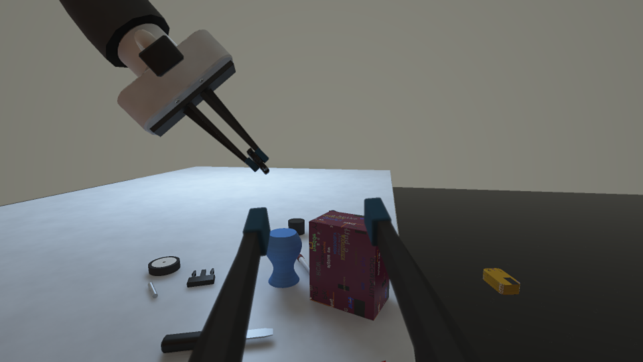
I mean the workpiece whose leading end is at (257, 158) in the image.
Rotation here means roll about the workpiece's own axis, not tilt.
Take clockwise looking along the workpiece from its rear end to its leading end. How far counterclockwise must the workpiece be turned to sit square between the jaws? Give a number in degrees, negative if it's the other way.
-4
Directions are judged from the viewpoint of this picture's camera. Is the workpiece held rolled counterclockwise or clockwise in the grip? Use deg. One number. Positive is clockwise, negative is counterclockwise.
4
